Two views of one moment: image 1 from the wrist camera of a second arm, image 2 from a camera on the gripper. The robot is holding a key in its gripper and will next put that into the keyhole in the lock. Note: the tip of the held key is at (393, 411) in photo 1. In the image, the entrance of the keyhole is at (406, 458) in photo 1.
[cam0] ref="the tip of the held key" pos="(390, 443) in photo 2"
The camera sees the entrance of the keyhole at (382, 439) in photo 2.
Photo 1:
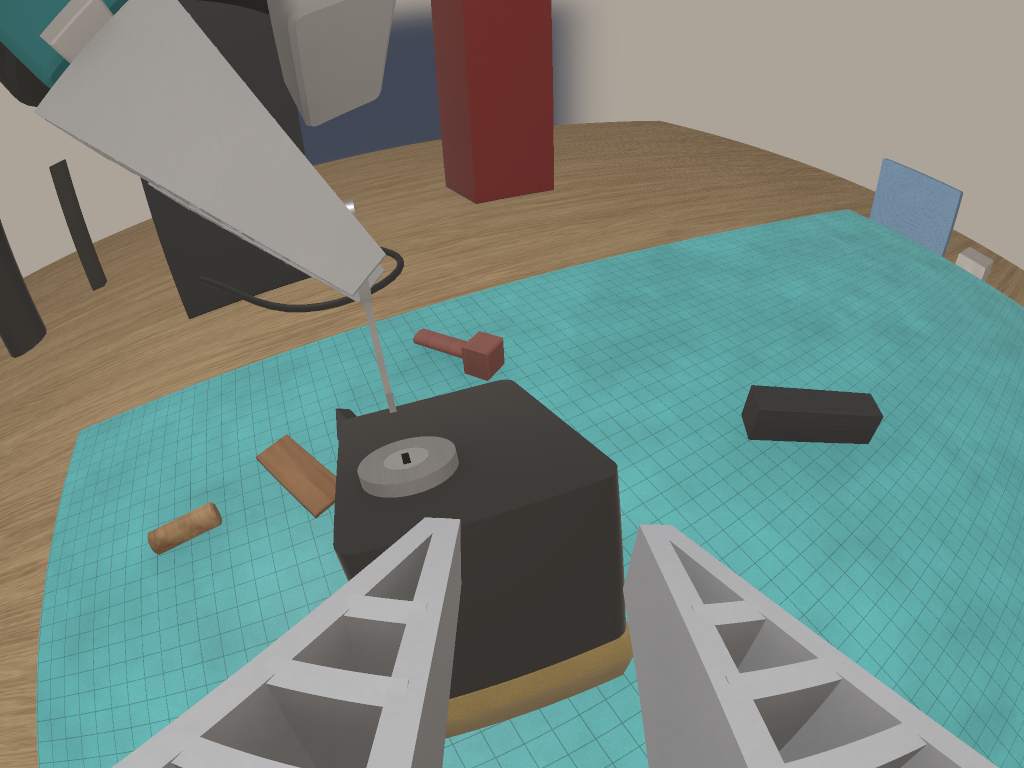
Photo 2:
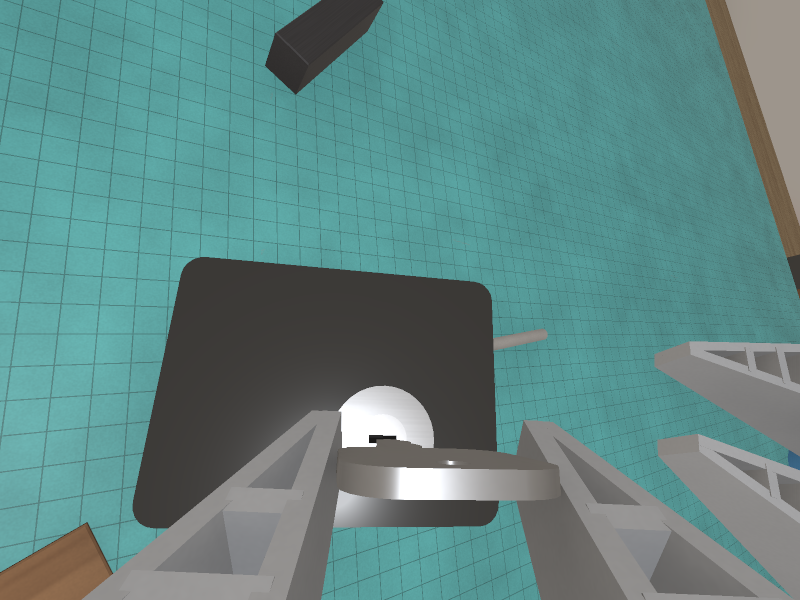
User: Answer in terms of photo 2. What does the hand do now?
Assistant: It's lined up and straight, so guide it straight in.
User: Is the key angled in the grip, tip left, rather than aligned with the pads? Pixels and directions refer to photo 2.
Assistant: yes
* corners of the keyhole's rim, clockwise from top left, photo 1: (401, 454), (408, 452), (411, 462), (403, 464)
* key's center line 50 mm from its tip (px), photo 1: (351, 226)
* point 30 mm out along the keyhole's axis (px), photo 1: (379, 356)
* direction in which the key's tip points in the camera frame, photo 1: [0.16, 0.94, 0.31]
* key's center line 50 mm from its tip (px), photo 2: (451, 475)
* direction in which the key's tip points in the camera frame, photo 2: [-0.16, 0.28, 0.95]
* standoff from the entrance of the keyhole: 14 mm
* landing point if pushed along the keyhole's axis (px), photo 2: (382, 439)
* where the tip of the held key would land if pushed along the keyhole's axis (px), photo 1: (405, 458)
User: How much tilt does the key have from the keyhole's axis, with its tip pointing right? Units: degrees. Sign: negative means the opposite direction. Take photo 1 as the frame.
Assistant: 0
